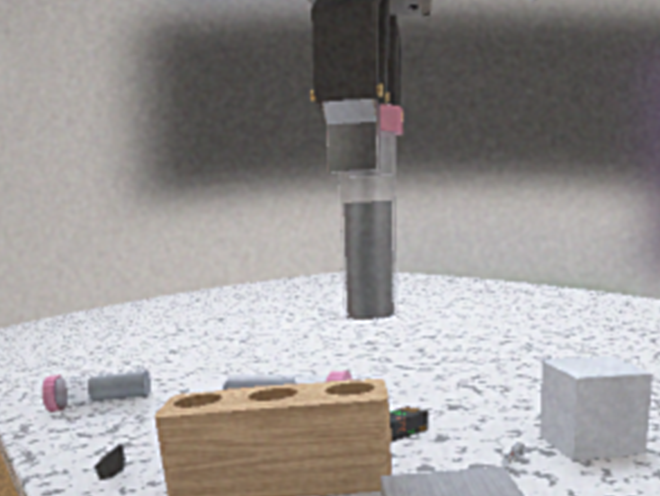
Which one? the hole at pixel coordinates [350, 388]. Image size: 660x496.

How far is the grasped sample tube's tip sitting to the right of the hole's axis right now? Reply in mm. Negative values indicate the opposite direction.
+11.4

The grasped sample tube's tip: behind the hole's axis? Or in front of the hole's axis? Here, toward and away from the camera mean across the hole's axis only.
In front

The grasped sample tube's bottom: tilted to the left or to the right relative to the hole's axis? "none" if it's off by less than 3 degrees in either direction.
none

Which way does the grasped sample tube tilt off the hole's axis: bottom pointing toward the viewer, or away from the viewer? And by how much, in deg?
0.0 degrees
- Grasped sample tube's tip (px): (370, 316)
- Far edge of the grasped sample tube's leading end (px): (370, 312)
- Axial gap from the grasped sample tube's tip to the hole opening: 40.8 mm
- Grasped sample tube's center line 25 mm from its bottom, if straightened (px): (369, 260)
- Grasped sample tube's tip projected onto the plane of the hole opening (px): (374, 403)
